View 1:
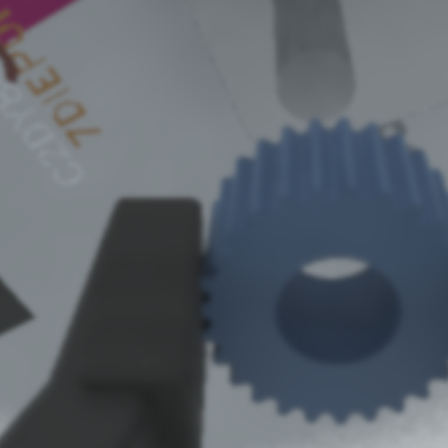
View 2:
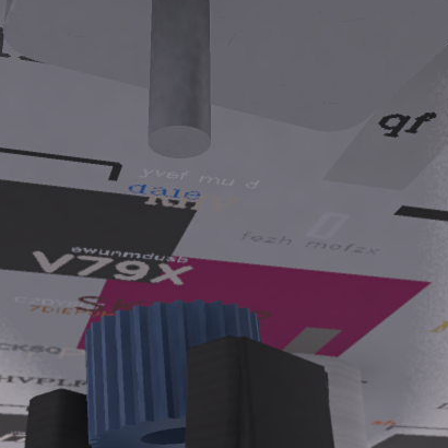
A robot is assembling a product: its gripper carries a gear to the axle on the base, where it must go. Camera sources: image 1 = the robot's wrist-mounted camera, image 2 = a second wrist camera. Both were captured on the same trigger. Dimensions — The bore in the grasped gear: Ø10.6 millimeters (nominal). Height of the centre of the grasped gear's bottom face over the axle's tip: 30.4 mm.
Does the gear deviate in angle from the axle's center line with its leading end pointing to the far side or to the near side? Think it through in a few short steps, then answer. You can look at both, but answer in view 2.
Leading end at (172, 329)
10 mm back along its center line: (178, 401)
If it were straight, that would be at (171, 401)
The difference has a component of 0.8 px to the far side
At about 2.03 px/mm, that's 0.8 / 2.03 = 0.4 mm
Its rear end leans asin(0.4 / 10) = 2° that way, so its leading end points to the near side
Answer: Near side

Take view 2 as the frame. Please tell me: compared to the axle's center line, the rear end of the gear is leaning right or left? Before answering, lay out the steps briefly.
Leading end at (172, 329)
10 mm back along its center line: (178, 401)
If it were straight, that would be at (171, 401)
The difference has a component of 6.6 px right
At about 7.56 px/mm, that's 6.6 / 7.56 = 0.9 mm
Its rear end leans asin(0.9 / 10) = 5° that way, so its leading end points left
Answer: Right
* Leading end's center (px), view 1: (332, 230)
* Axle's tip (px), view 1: (316, 86)
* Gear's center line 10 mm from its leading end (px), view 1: (336, 285)
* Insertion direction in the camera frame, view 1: [0.01, -0.53, 0.85]
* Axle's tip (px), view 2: (179, 142)
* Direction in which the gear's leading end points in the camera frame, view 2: [-0.11, -0.89, 0.44]
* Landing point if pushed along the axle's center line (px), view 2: (174, 140)
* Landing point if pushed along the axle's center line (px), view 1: (316, 93)
